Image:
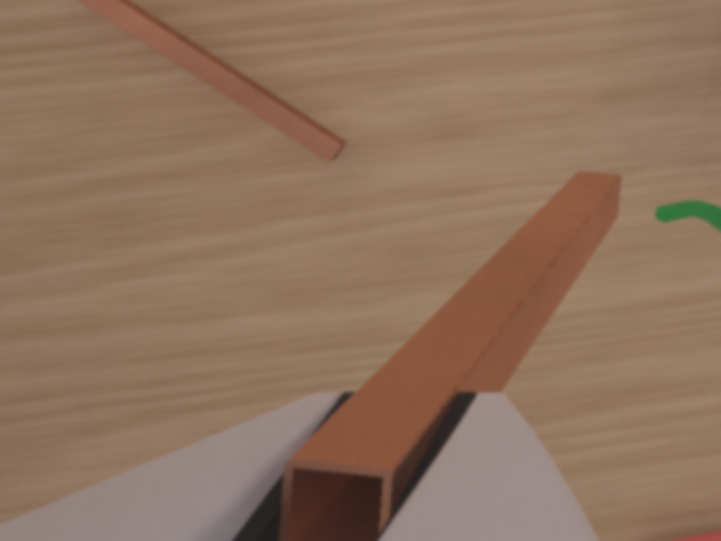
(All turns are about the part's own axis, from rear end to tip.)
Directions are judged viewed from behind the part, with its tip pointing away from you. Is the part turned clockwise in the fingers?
Yes
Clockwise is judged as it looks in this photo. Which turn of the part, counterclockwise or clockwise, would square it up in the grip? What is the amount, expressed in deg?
6° counterclockwise
